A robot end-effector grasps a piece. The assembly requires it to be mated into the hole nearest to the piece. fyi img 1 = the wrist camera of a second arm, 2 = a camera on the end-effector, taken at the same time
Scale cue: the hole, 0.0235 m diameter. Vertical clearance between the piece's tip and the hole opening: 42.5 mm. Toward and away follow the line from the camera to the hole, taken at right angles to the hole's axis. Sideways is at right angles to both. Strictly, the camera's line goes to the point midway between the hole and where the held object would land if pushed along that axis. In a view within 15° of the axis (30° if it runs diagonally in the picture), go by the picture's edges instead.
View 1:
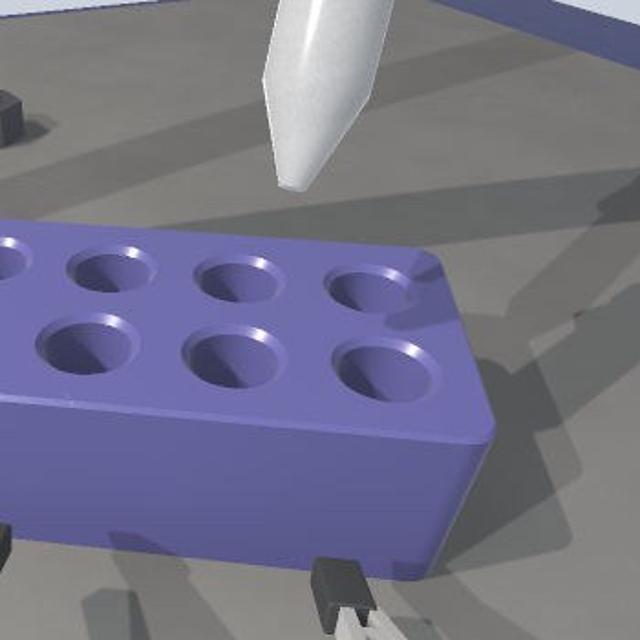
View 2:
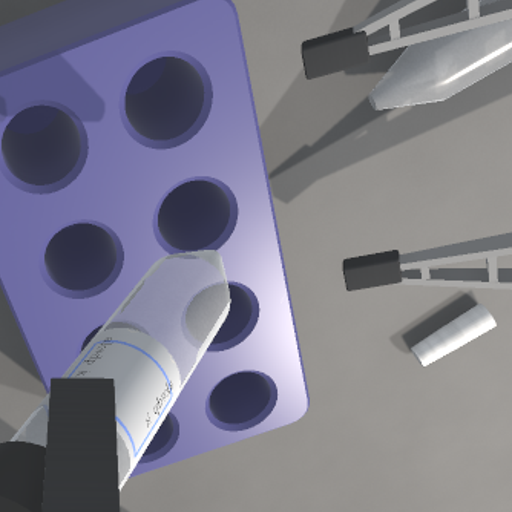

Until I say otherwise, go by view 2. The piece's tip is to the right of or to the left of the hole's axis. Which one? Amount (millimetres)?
2.1 mm left
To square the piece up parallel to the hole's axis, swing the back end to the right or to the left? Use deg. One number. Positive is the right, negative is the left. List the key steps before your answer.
Tip at (211, 259)
50 mm back along its center line: (143, 356)
If it were straight, that would be at (271, 356)
The difference has a component of 107.8 px to the left
At about 4.51 px/mm, that's 107.8 / 4.51 = 23.9 mm
Its back end leans asin(23.9 / 50) = 29° that way, so its tip points to the right
Answer: 29
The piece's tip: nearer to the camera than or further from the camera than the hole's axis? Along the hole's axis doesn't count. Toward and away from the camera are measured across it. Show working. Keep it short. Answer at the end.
View 2: tip at (211, 259), hole at (195, 218)
View 1: tip at (292, 188), hole at (234, 354)
Let g be the gap along the axis, d the offset away from view 2's camera, and s the offset to the right in view 2
s ≈ -2.1 mm
In view 2 it looks 11.4 mm out along the axis: 0.46 g + 0.89 d + 0.01 s = 11.4
In view 1 it looks 37.1 mm out along the axis: 0.81 g - 0.18 d - 0.56 s = 37.1
Solving: g = 42.3 mm, d = -9.1 mm
Answer: Nearer
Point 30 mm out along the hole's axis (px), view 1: (246, 247)
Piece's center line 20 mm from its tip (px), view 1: (314, 92)
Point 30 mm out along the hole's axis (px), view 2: (221, 260)
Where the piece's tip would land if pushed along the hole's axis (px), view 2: (175, 199)
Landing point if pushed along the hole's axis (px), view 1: (267, 346)
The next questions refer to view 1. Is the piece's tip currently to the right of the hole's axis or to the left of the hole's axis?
Right
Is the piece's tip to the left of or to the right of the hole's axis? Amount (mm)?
8.1 mm right
